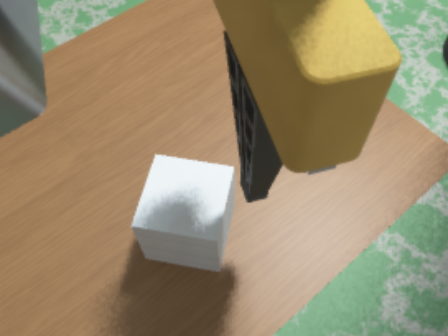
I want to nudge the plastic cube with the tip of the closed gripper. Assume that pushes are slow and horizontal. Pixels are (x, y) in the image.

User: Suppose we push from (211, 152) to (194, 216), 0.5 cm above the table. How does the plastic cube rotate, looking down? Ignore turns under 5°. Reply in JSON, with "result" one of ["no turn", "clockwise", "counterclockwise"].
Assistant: {"result": "no turn"}
